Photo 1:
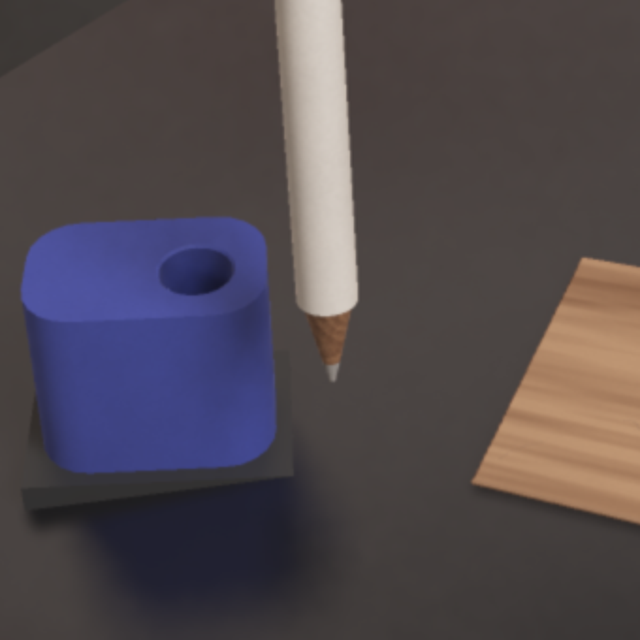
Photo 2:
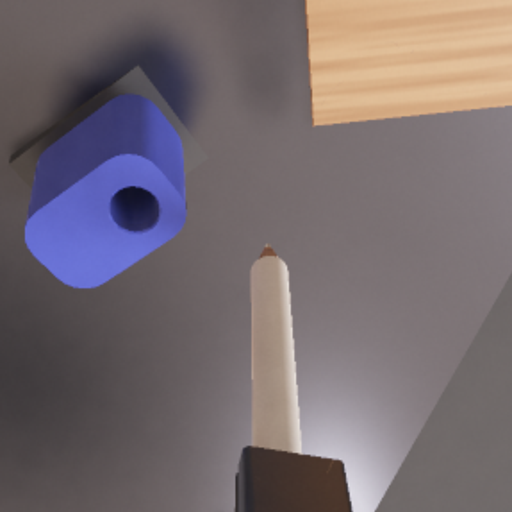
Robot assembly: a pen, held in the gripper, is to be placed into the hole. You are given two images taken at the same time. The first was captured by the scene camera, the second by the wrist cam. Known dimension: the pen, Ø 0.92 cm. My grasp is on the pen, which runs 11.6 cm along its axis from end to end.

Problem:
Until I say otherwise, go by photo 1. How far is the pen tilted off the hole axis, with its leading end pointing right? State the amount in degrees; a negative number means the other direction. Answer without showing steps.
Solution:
+1
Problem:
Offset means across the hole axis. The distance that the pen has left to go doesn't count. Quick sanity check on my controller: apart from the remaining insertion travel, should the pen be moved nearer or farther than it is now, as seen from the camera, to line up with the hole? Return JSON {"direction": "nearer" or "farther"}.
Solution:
{"direction": "farther"}
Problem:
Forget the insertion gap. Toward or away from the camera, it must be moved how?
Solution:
Away from the camera
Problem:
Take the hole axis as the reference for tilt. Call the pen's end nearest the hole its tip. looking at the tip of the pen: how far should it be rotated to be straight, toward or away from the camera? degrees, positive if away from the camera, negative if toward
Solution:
+7°
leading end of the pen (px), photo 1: [332, 379]
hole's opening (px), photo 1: [195, 269]
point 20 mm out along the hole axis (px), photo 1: [186, 171]
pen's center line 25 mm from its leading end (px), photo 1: [323, 239]
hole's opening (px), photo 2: [134, 210]
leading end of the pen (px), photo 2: [268, 244]
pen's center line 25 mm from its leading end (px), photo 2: [270, 294]
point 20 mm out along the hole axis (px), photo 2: [133, 255]
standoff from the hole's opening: 0.2 mm
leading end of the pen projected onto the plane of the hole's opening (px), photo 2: [267, 244]
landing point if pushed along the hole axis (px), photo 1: [332, 380]
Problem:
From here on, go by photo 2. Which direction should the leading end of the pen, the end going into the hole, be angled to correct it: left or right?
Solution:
left
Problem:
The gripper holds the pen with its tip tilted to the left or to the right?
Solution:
The tip is tilted to the right.
